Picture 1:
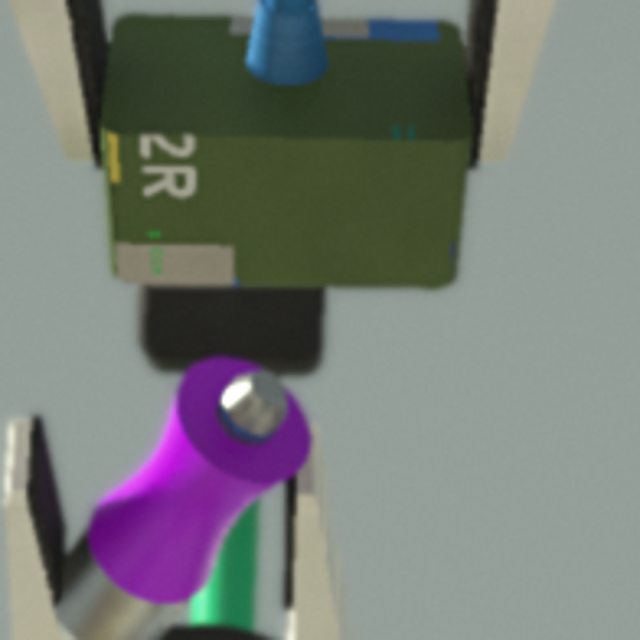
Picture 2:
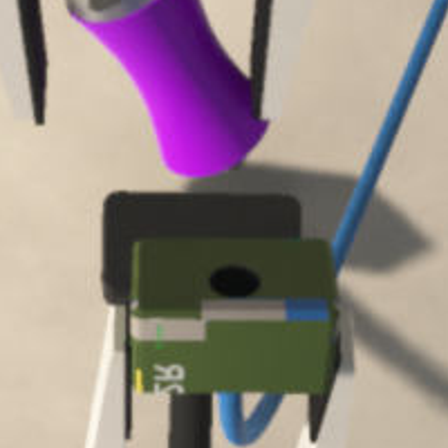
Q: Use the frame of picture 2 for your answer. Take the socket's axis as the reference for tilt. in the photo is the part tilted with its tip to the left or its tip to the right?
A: right
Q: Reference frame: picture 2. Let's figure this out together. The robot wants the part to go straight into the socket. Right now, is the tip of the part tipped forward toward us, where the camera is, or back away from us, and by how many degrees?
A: Back away from us, 13 degrees.
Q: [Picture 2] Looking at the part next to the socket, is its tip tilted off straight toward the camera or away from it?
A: Its tip is tilted off away from the camera.
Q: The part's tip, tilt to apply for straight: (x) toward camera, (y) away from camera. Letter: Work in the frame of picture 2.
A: x
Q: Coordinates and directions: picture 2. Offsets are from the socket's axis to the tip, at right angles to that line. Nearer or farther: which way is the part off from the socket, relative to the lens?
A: Nearer
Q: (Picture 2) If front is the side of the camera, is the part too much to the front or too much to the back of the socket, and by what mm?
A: Too much to the front, 3.6 mm.
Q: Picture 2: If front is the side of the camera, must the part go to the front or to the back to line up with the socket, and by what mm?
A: To the back, 3.6 mm.
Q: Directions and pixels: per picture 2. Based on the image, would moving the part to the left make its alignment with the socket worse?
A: Yes
